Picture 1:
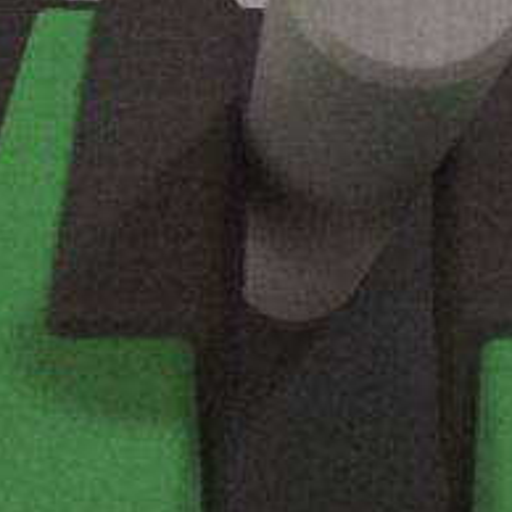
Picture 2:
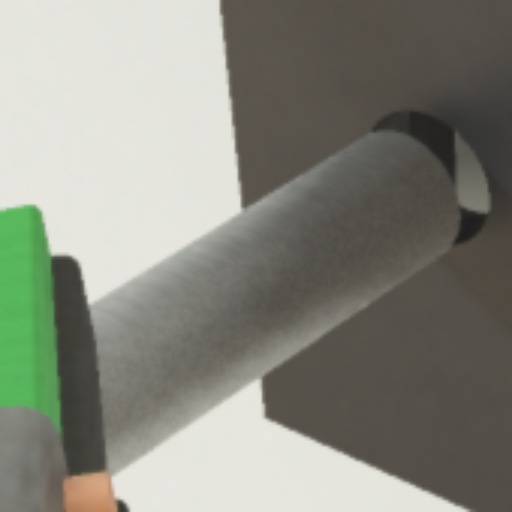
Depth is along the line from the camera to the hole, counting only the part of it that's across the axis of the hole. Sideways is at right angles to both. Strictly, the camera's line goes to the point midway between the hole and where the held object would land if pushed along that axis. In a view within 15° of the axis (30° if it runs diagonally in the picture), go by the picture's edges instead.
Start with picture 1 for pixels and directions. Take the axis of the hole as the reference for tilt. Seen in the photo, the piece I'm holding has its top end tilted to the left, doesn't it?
No
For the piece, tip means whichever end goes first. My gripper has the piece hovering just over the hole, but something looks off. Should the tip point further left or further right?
Further right.
